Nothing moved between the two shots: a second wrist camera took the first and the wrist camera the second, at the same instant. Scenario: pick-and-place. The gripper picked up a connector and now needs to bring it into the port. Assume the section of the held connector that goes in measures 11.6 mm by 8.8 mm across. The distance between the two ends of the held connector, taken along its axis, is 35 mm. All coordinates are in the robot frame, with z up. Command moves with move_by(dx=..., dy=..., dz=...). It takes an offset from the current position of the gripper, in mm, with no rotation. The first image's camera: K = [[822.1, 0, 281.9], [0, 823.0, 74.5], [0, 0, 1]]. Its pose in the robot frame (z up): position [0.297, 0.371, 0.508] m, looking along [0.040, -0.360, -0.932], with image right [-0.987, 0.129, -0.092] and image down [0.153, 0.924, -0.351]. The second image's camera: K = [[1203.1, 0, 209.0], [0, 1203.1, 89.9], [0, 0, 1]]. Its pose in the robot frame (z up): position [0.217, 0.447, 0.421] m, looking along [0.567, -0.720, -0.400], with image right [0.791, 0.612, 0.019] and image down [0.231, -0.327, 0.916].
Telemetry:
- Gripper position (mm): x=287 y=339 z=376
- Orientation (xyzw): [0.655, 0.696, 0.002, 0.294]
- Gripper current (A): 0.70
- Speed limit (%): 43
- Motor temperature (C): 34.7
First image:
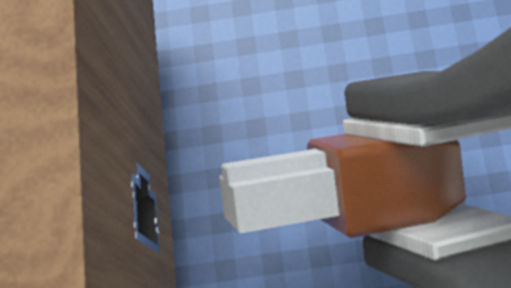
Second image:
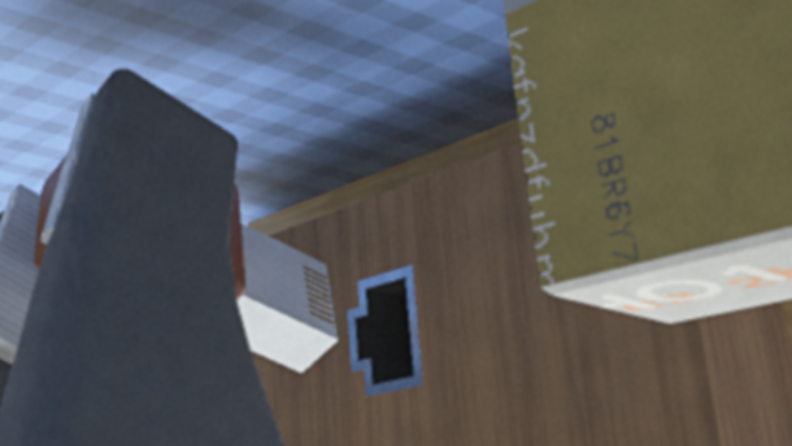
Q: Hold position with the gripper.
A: move_by(dx=0, dy=0, dz=0)

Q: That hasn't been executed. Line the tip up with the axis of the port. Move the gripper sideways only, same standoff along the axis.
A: move_by(dx=0, dy=0, dz=0)
